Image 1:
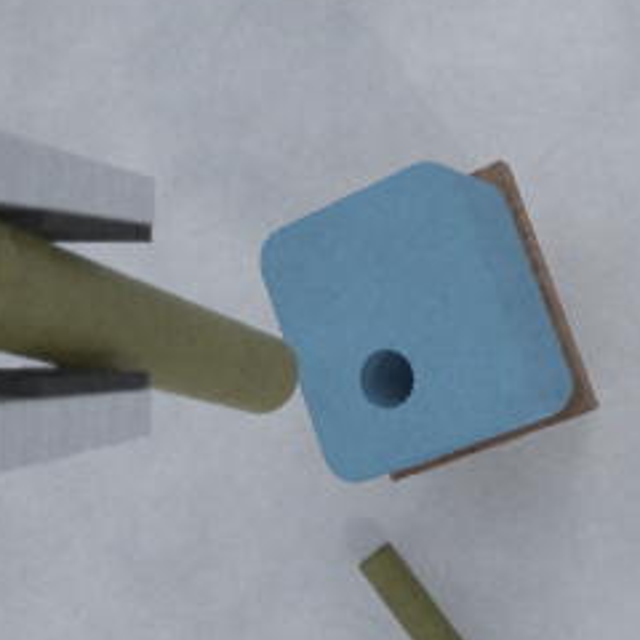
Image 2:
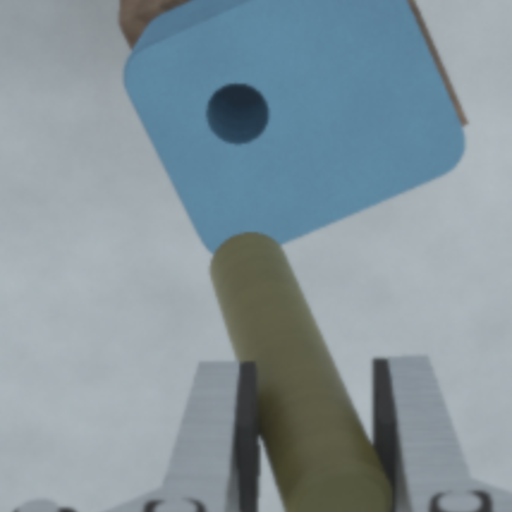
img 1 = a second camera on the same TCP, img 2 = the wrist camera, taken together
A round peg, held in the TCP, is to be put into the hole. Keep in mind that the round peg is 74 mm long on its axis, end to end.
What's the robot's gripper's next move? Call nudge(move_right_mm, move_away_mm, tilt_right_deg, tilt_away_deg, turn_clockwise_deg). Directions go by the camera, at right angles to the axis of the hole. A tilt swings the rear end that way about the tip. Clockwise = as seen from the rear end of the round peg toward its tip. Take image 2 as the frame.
nudge(-5.9, -8.1, -12, -2, 0)
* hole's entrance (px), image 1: (386, 379)
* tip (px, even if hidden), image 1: (265, 375)
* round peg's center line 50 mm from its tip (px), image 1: (88, 317)
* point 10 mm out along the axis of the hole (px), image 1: (368, 381)
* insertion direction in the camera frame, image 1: [0.35, -0.02, 0.94]
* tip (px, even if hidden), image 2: (247, 265)
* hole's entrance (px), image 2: (237, 113)
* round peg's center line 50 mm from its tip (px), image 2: (304, 414)
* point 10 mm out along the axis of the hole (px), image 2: (235, 125)
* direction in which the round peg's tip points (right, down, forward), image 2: [-0.18, -0.33, 0.93]
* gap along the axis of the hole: 70.4 mm
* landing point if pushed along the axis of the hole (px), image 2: (258, 151)
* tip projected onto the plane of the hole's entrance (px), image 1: (422, 362)
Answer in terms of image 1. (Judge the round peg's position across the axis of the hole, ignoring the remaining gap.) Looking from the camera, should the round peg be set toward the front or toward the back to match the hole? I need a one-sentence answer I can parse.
It should be set toward the back.
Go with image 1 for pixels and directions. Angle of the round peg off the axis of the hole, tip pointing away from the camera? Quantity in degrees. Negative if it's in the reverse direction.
6
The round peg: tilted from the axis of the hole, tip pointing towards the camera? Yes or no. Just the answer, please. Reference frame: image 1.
no
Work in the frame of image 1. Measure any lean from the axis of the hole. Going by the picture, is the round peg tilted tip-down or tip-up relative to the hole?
tip-down
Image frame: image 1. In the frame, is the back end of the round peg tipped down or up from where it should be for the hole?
up
